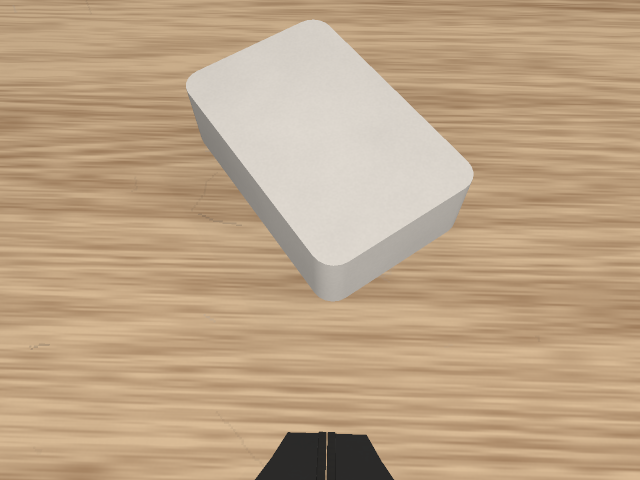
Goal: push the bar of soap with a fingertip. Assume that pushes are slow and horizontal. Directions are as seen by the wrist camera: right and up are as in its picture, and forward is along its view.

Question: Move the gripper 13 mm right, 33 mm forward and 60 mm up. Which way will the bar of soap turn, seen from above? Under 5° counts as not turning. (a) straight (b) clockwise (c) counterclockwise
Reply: c

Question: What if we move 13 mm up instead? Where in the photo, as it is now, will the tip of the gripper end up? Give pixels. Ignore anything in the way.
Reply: [326, 390]

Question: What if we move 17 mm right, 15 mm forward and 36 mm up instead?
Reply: [395, 282]
